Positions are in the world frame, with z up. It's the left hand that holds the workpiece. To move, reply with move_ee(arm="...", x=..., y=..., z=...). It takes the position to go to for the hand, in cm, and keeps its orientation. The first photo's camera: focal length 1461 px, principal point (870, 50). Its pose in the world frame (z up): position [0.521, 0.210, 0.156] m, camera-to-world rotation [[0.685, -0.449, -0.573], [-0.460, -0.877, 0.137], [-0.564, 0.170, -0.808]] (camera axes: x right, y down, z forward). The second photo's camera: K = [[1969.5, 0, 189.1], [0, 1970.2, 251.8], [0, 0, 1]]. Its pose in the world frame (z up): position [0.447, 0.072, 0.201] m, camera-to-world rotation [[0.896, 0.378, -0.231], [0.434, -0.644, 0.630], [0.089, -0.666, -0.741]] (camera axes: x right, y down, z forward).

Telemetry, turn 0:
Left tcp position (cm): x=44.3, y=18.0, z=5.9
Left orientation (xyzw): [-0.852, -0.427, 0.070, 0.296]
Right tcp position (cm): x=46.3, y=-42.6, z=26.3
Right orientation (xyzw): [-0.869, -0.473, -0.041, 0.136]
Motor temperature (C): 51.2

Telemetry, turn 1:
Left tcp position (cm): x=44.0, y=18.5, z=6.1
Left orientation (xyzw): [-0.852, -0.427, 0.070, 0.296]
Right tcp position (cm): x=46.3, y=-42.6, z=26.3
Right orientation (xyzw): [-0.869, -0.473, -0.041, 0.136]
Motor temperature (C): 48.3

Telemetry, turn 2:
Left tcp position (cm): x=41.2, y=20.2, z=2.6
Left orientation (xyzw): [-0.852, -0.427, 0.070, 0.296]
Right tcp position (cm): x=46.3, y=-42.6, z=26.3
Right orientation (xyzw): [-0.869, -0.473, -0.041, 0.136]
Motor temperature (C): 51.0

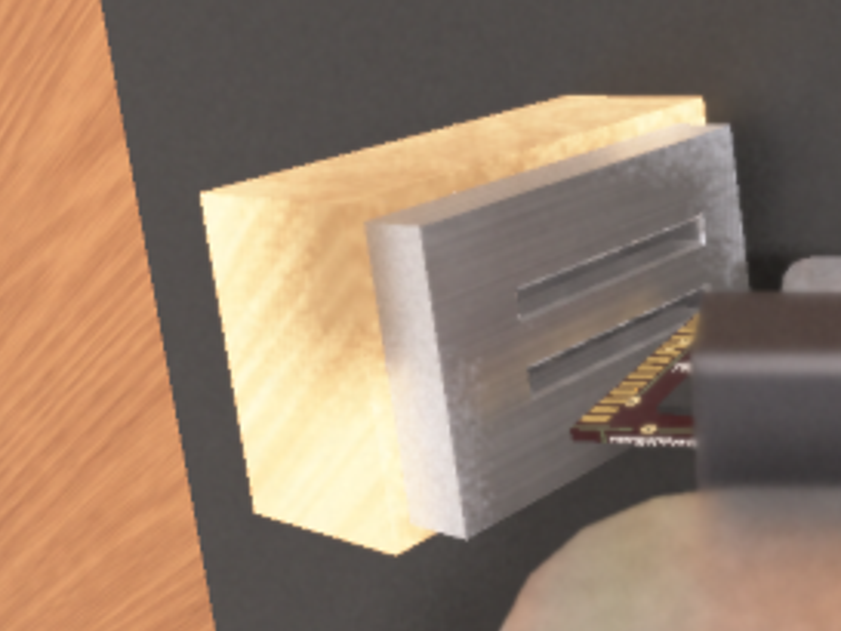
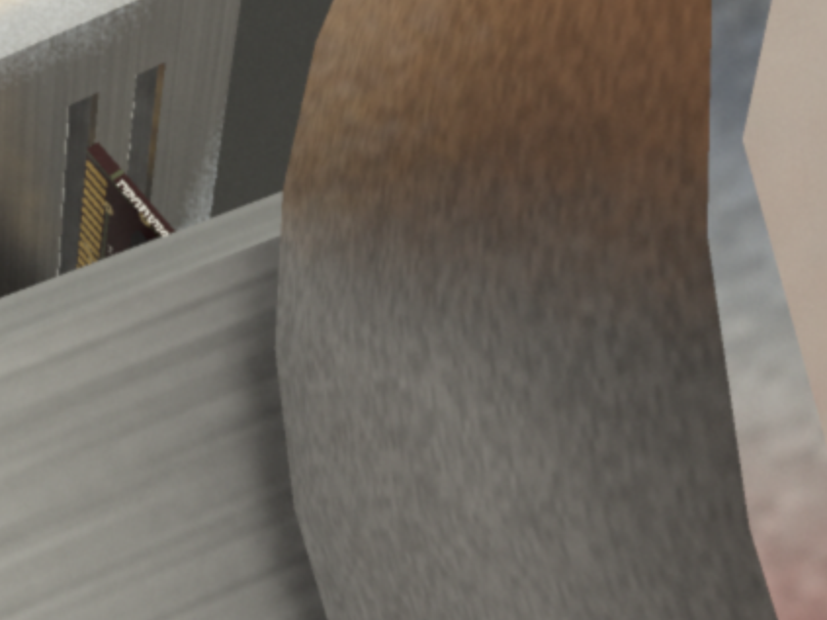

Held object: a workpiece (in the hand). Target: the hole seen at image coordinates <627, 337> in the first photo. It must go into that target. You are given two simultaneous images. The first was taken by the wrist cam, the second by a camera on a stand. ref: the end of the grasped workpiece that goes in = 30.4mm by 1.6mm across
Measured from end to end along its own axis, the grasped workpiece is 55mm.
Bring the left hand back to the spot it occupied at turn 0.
move_ee(arm="left", x=44.3, y=18.0, z=5.9)
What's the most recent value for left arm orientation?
[-0.852, -0.427, 0.070, 0.296]
